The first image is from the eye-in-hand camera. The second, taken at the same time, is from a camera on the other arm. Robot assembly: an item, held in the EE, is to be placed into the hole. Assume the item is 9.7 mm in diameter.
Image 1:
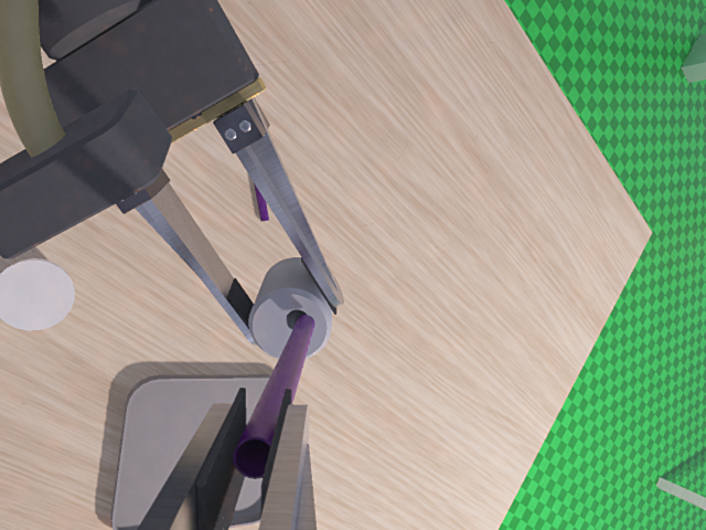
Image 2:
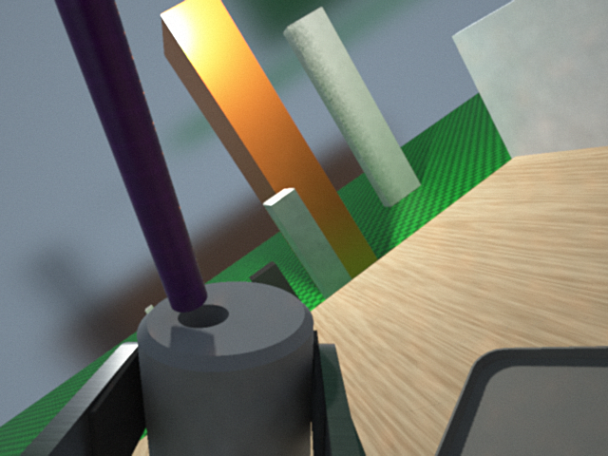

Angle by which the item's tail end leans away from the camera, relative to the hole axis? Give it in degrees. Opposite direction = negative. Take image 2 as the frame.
-12.8
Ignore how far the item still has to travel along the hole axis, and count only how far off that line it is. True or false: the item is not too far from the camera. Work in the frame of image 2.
False
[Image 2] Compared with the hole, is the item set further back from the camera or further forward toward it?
Further back
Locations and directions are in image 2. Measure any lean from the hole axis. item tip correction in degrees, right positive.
-11.8
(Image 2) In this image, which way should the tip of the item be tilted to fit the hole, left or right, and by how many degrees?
Left, 11.8 degrees
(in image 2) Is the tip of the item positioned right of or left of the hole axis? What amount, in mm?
Left, 3 mm
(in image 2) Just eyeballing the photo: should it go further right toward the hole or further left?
It should go further right.
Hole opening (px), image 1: [297, 320]
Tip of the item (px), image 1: [305, 323]
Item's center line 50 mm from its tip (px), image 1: [297, 345]
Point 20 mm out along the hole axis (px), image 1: [294, 339]
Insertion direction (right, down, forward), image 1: [-0.01, -0.37, 0.93]
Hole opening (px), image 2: [203, 315]
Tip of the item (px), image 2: [189, 299]
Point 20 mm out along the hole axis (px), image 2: [199, 241]
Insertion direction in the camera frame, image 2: [-0.02, 0.96, 0.28]
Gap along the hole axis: 3 mm
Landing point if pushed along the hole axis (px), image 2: [189, 311]
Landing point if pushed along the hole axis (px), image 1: [306, 320]
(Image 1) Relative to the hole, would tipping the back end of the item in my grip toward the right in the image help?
Yes
